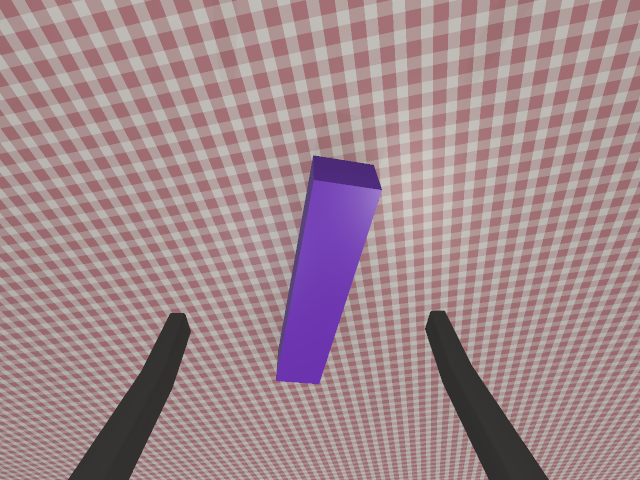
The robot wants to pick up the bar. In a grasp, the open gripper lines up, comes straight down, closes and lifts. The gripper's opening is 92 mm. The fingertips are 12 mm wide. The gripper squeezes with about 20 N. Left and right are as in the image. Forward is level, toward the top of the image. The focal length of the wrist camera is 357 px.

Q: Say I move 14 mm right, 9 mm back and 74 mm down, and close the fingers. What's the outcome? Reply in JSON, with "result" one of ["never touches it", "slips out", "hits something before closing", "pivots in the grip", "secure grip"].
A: {"result": "secure grip"}

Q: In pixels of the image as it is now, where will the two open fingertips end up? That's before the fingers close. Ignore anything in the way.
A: [252, 227] and [414, 227]

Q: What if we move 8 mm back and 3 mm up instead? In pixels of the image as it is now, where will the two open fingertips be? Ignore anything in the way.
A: [190, 342] and [425, 339]

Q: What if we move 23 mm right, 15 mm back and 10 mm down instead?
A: [256, 327] and [467, 325]

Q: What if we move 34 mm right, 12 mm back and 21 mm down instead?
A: [283, 302] and [485, 300]

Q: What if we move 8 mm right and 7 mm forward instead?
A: [206, 309] and [452, 307]
